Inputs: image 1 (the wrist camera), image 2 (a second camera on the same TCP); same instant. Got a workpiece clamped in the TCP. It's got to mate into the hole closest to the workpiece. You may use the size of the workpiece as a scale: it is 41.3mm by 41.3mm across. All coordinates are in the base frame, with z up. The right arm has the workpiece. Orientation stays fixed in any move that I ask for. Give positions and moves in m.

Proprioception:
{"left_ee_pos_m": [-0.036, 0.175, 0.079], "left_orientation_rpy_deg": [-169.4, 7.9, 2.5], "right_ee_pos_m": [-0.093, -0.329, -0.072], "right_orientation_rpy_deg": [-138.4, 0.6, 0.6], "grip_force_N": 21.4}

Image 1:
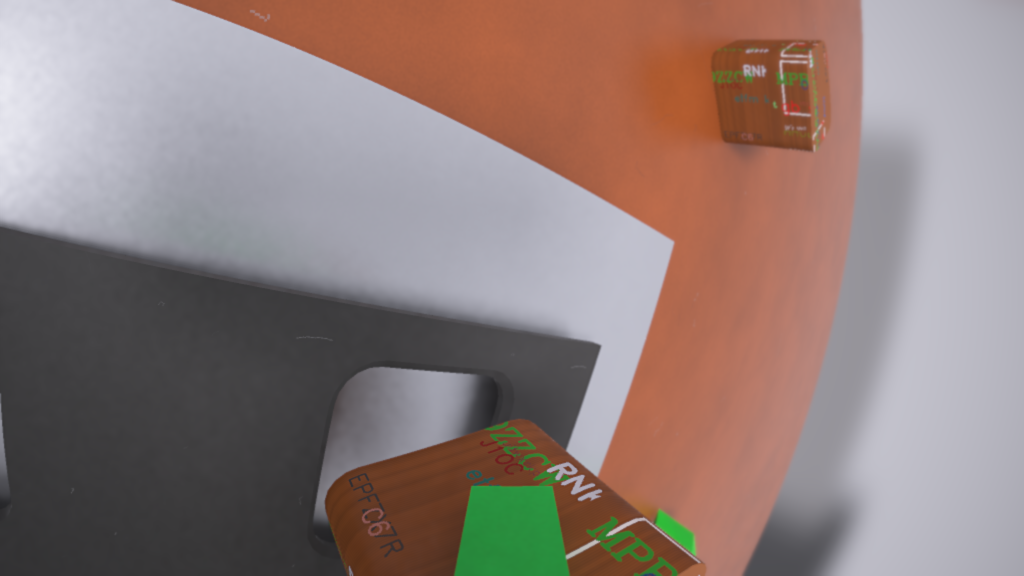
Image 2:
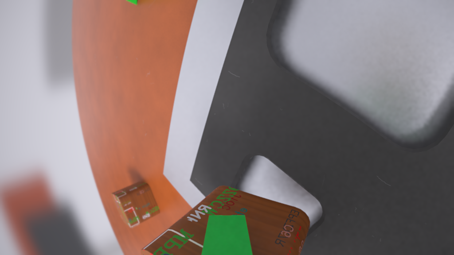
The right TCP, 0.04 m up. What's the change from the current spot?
[0.000, 0.000, 0.040]
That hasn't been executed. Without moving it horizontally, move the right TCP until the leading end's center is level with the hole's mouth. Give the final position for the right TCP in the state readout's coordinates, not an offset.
[-0.093, -0.329, -0.090]
